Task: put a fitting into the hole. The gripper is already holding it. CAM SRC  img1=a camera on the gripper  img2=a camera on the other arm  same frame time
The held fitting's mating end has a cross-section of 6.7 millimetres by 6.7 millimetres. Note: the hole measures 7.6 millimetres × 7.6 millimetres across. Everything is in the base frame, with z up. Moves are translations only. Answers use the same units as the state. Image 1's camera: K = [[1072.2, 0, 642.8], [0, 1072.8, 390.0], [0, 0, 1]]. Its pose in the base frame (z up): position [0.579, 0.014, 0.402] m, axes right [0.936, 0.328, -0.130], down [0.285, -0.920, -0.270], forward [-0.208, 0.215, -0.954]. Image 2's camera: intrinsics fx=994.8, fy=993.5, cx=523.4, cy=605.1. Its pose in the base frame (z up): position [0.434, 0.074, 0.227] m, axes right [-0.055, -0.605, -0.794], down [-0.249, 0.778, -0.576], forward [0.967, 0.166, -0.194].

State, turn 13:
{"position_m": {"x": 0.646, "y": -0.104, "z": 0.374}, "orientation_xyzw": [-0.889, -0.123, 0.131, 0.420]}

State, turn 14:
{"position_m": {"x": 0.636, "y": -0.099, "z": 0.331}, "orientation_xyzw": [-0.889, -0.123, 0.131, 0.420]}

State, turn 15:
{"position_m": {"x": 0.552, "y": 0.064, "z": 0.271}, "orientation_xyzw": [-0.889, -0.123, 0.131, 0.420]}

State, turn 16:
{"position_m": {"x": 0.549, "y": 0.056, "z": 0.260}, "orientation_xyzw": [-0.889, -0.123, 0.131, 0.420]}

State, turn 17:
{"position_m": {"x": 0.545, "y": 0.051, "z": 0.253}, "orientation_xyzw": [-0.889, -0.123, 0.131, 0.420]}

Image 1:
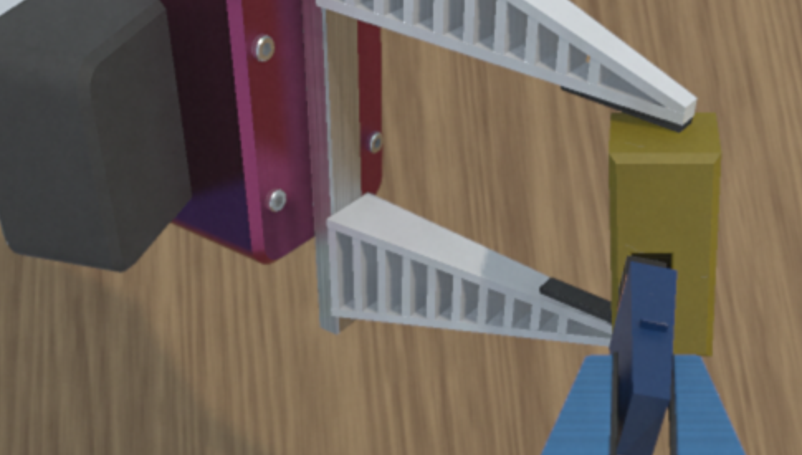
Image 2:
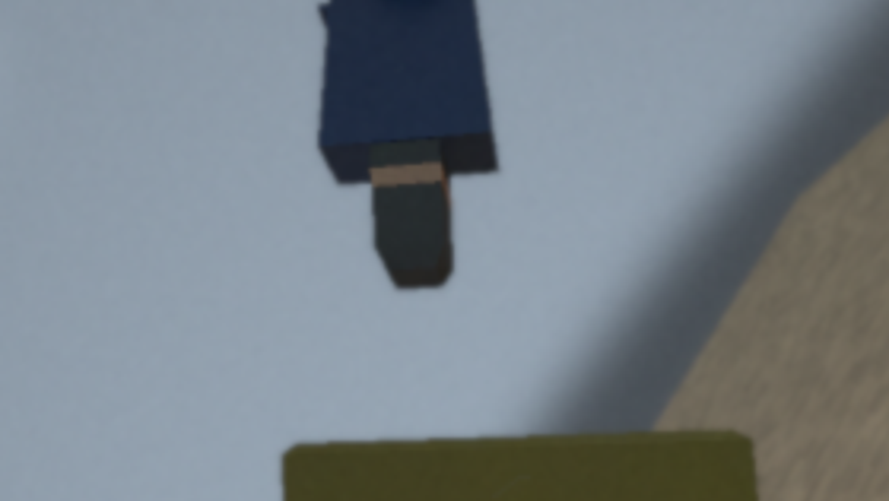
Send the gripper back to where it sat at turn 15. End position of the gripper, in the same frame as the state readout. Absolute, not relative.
{"x": 0.552, "y": 0.064, "z": 0.271}
